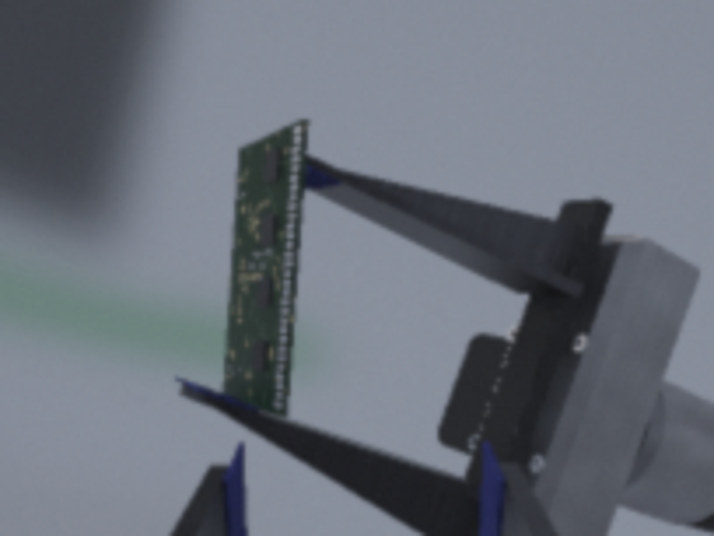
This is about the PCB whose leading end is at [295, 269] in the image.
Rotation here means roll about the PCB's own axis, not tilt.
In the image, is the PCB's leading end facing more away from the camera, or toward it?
Toward
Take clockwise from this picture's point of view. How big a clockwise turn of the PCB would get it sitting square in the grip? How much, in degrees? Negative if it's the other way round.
16
